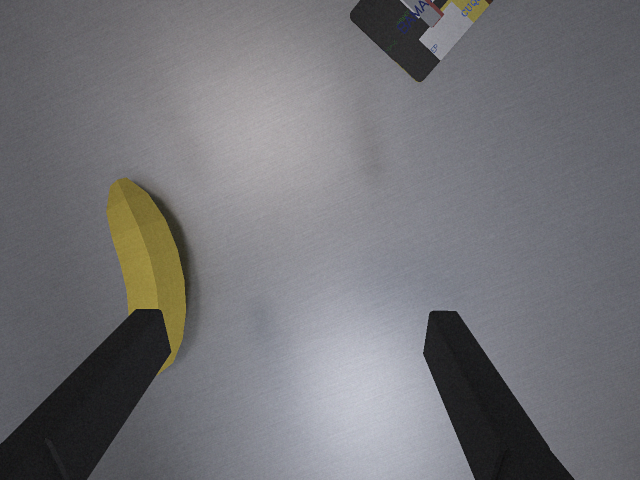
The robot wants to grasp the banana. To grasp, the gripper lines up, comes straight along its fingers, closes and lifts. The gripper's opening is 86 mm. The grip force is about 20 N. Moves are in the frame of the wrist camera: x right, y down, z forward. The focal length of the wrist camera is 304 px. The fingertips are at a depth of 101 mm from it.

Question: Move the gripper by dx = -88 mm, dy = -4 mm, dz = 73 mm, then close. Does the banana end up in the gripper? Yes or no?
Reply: Yes

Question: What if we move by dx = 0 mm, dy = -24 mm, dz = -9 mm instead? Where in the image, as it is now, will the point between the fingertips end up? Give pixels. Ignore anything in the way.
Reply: [293, 262]

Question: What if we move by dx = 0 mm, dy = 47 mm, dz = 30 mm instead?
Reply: [301, 419]

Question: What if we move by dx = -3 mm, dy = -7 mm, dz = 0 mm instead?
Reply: [287, 312]

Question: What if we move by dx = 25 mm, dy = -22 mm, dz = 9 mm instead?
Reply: [366, 265]
